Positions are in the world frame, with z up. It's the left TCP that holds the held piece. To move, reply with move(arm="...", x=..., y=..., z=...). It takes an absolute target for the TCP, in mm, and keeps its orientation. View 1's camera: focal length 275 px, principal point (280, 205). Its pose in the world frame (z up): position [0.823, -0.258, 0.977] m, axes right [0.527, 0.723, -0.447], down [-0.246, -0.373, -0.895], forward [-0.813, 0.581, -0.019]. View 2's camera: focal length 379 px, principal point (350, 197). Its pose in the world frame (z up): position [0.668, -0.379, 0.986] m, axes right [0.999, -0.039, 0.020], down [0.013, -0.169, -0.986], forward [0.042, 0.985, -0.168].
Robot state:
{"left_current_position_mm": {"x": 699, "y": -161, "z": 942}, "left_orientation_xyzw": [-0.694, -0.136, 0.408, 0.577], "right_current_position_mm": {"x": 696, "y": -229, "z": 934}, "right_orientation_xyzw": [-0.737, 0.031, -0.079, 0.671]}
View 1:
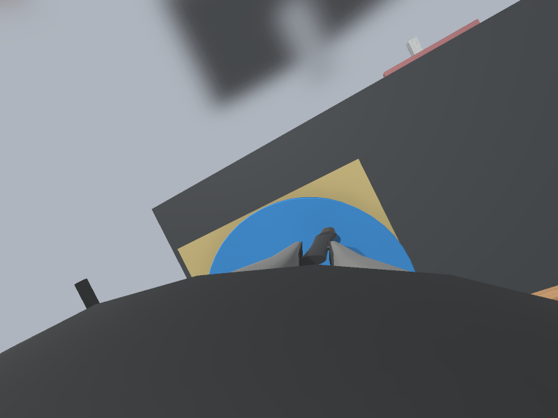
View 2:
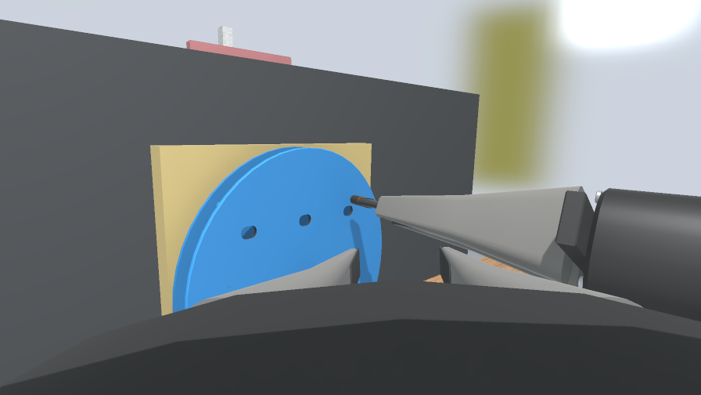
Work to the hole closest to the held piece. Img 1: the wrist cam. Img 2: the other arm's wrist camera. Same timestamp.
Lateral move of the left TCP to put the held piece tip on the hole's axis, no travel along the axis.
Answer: move(arm="left", x=699, y=-161, z=933)

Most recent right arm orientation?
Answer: [-0.737, 0.031, -0.079, 0.671]

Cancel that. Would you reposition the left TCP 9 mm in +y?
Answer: move(arm="left", x=699, y=-152, z=942)
